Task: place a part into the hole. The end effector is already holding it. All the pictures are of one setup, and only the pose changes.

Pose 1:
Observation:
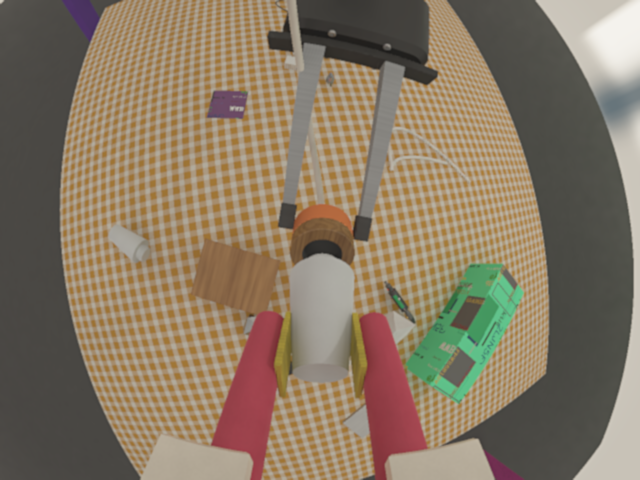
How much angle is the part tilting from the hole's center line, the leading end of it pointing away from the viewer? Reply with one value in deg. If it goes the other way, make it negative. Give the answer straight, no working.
0
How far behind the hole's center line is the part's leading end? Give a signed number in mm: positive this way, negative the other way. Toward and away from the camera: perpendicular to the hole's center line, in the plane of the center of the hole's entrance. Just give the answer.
0.0
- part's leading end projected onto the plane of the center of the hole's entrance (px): (322, 255)
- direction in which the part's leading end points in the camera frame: [0.02, -0.64, 0.77]
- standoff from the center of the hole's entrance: 8.9 mm

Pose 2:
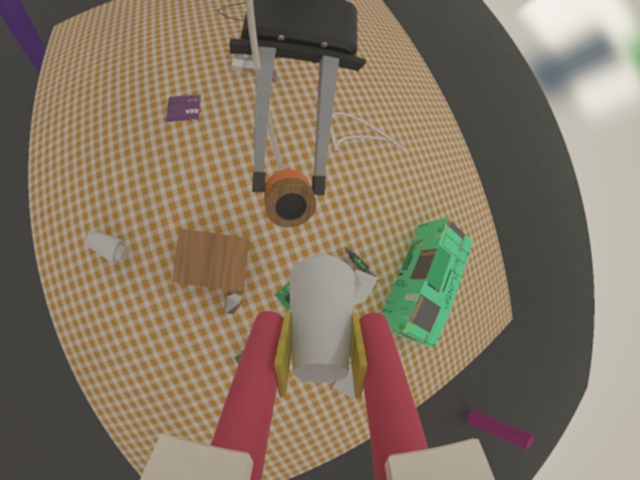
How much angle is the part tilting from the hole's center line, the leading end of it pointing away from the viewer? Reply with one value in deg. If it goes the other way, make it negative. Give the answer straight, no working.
3
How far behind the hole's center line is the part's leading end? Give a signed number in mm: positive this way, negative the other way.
1.7
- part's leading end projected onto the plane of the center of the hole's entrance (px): (303, 206)
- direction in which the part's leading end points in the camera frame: [0.02, -0.64, 0.77]
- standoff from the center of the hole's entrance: 58.6 mm

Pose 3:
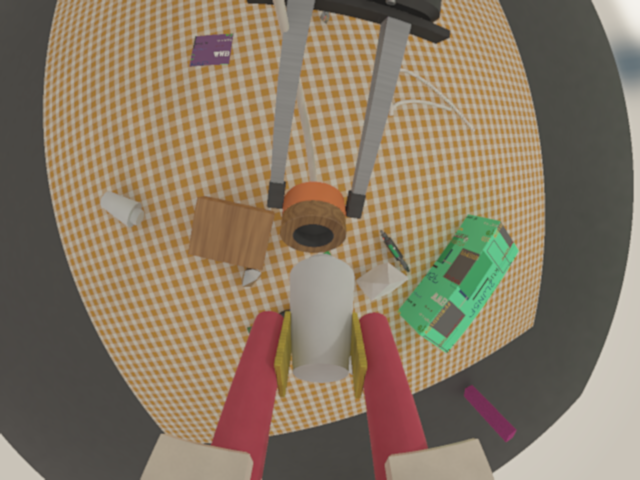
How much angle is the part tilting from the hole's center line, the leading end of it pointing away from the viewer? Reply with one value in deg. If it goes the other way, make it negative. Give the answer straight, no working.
17
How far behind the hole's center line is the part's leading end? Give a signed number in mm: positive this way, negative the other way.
5.0
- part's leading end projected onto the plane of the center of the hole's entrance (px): (322, 241)
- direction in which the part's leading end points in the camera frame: [0.02, -0.64, 0.77]
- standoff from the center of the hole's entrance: 15.5 mm

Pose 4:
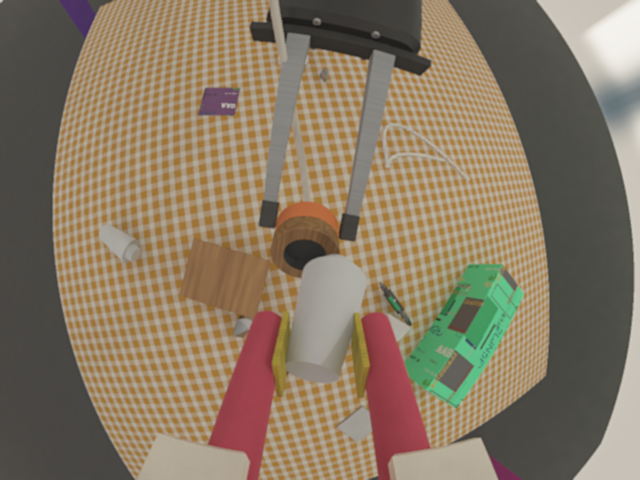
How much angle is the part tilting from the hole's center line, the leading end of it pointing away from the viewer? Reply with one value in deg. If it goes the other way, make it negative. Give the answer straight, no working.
0
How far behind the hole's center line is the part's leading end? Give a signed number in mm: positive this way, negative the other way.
6.0
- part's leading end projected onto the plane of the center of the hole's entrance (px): (337, 264)
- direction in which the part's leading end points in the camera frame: [0.21, -0.63, 0.74]
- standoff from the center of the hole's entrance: 2.0 mm

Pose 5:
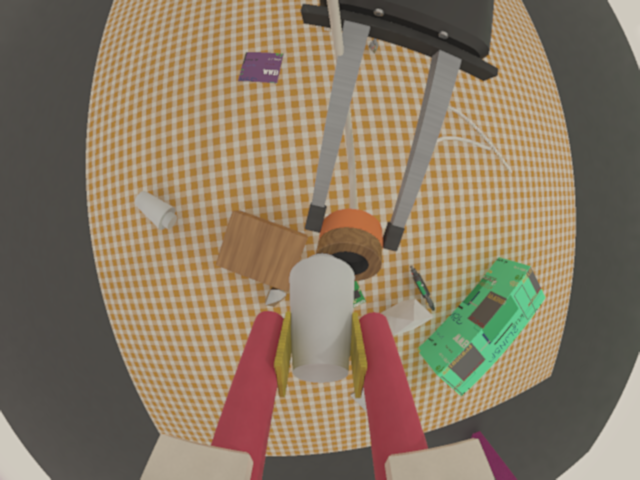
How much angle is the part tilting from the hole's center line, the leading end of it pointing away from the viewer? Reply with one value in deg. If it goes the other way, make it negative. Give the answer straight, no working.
11
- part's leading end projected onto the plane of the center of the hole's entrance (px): (323, 260)
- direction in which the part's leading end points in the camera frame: [0.02, -0.64, 0.77]
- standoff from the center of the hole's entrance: 4.0 mm

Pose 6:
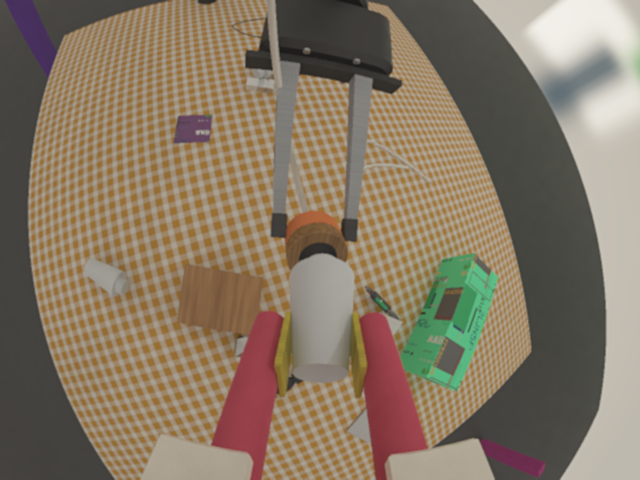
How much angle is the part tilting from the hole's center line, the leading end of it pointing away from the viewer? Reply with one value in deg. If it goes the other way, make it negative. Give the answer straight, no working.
-2
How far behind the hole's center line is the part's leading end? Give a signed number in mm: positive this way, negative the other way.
-4.7
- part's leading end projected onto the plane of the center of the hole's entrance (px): (318, 251)
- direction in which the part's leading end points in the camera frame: [0.02, -0.64, 0.77]
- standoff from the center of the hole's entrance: 12.9 mm

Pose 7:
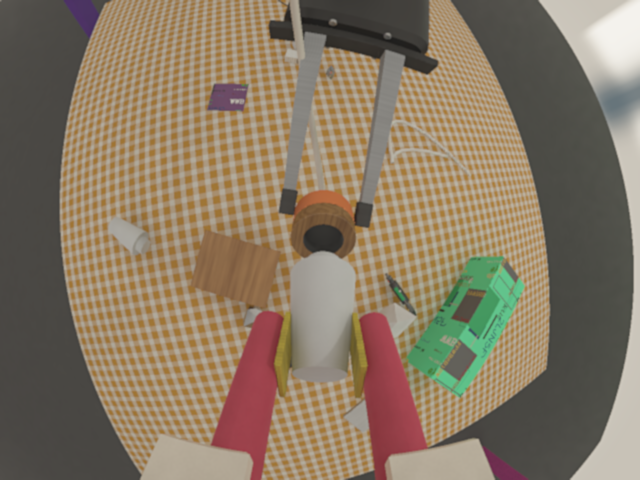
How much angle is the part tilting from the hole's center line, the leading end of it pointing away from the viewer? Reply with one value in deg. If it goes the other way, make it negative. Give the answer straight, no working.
-3
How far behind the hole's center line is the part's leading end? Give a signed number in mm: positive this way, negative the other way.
4.5
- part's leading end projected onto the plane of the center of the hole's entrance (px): (323, 246)
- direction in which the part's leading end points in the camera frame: [0.03, -0.68, 0.73]
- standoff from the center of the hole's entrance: 13.3 mm

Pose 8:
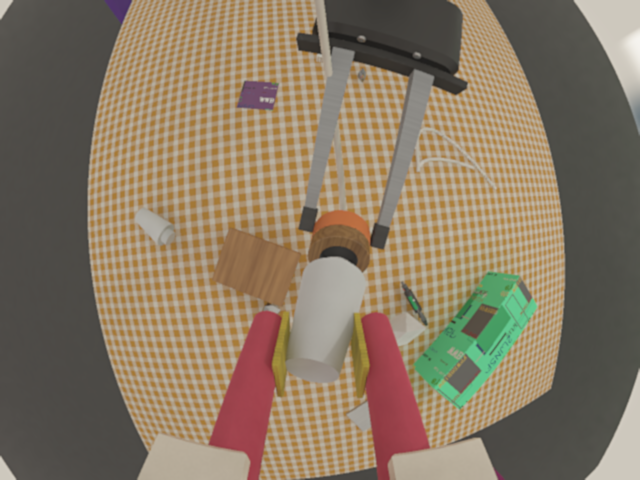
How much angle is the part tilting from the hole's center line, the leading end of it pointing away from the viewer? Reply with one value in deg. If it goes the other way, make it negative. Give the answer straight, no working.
6
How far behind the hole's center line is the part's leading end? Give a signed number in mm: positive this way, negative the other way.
-4.9
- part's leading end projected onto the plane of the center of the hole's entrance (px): (338, 253)
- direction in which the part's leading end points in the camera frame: [0.21, -0.58, 0.79]
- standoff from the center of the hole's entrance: 12.2 mm
